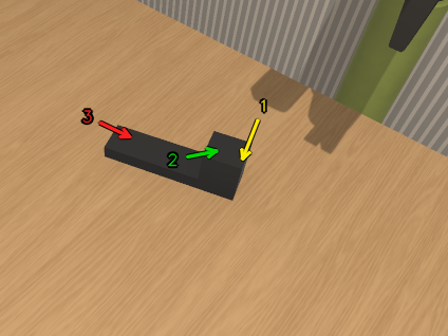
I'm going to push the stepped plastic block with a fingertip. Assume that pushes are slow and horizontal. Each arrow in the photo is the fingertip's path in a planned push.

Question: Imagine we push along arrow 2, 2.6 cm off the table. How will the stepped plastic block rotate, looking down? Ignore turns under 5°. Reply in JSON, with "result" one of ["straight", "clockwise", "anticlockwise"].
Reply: {"result": "straight"}
